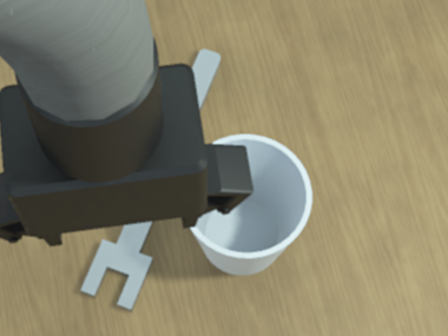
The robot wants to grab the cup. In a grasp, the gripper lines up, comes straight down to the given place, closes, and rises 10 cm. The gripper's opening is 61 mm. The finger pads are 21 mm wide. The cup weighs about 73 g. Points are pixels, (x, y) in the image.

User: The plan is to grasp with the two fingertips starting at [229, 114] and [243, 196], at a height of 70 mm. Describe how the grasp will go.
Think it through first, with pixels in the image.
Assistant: Way in: clear.
The fingers overlap it by 20 mm from their tips.
Width at the pads: 7 mm
Once gripped, the pads press on it about 10° from head-on.
Weight: about 73 g
Center of mass: [243, 217], 40 mm horizontally from the middle of where it's gripped
The pads can hold that.
Answer: It's held firmly, and lifts cleanly.
